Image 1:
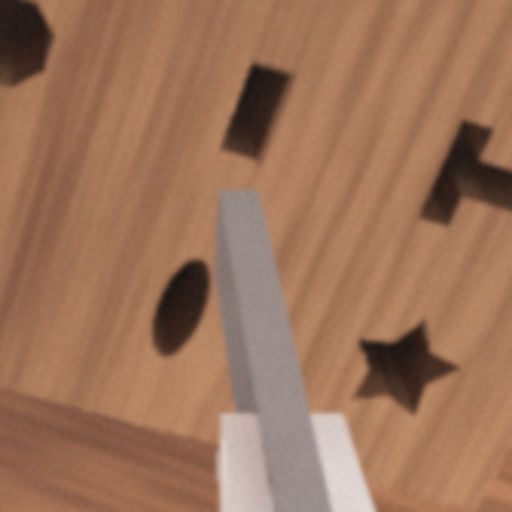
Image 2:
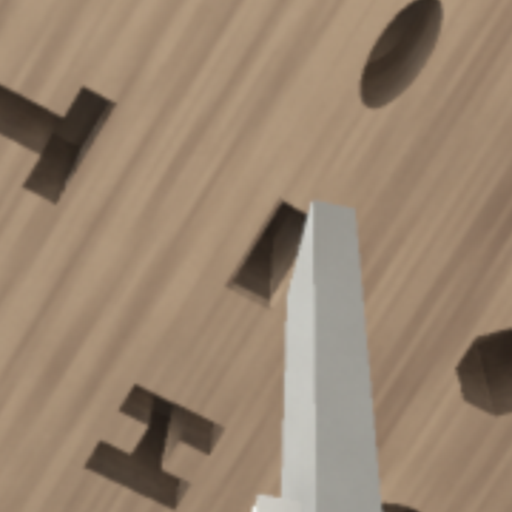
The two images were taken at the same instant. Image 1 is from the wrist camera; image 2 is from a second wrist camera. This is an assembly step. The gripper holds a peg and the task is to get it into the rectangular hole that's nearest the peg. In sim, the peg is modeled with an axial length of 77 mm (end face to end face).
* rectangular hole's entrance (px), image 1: (254, 114)
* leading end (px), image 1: (235, 232)
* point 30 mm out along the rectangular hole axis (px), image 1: (278, 208)
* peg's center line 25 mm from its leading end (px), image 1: (254, 328)
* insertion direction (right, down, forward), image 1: [-0.01, -0.53, 0.85]
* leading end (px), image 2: (321, 251)
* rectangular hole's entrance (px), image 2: (275, 253)
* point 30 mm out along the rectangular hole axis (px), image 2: (269, 372)
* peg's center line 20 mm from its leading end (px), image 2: (323, 335)
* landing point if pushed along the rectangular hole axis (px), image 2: (319, 193)
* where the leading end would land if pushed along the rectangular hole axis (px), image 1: (225, 177)
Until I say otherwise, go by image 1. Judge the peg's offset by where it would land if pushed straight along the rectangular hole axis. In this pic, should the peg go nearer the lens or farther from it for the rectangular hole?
Nearer
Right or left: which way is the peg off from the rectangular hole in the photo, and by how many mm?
Left, 5.7 mm
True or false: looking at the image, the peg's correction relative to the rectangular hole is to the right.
True
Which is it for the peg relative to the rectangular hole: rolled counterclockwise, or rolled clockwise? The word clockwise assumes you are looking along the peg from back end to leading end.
counterclockwise
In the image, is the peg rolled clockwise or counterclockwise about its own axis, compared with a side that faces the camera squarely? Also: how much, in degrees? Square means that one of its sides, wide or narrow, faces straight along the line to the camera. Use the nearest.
13 degrees clockwise
